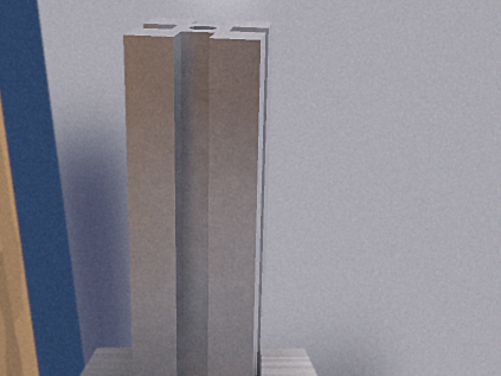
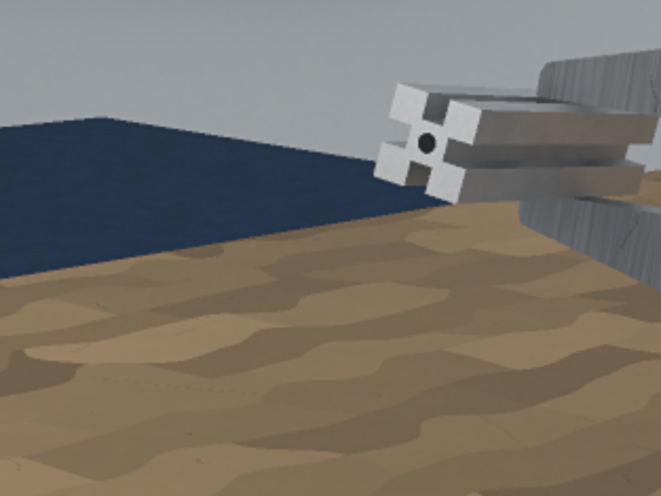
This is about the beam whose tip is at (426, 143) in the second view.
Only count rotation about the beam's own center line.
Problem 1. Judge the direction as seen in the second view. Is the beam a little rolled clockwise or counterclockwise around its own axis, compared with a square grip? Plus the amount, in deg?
Clockwise, 6.3°

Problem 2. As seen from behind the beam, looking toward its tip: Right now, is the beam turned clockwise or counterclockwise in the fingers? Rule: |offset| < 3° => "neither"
Counterclockwise

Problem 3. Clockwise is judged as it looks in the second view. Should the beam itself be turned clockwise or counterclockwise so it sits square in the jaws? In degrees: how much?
Counterclockwise, 6.3°

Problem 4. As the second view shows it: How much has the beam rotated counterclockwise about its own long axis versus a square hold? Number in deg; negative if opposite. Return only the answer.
-6.3
